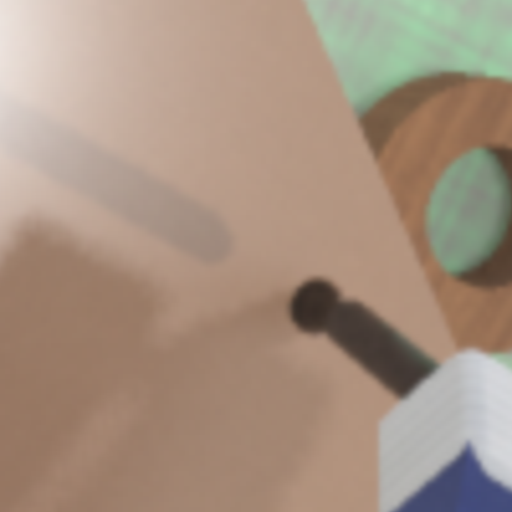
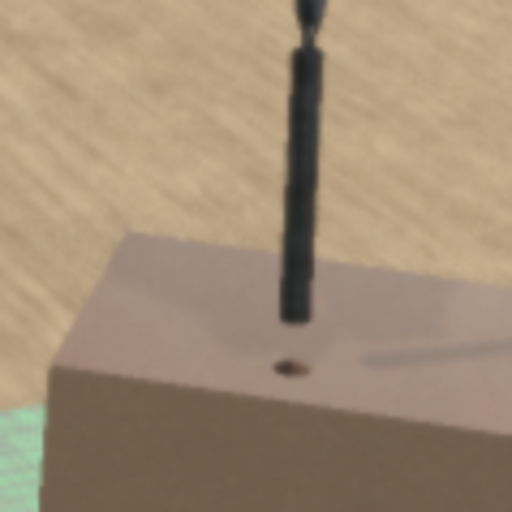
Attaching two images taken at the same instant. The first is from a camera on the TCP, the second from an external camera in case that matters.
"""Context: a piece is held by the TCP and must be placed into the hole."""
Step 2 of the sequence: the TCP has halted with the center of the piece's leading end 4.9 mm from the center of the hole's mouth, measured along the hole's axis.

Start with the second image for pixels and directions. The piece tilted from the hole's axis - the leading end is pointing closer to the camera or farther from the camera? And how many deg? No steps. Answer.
7° closer

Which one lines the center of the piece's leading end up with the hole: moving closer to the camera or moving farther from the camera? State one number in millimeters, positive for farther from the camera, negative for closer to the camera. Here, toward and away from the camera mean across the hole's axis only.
-0.1
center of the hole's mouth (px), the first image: (316, 307)
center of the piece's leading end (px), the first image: (347, 322)
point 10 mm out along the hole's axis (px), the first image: (380, 332)
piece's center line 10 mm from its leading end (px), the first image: (402, 368)
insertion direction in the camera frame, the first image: [-0.39, -0.27, 0.88]
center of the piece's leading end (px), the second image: (294, 321)
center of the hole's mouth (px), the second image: (292, 368)
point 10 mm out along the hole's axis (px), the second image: (301, 273)
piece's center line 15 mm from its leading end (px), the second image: (302, 170)
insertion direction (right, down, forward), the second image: [-0.09, 0.95, 0.30]
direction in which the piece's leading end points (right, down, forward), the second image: [-0.05, 0.98, 0.18]
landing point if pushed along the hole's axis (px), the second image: (290, 367)
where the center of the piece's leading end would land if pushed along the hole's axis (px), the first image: (317, 310)
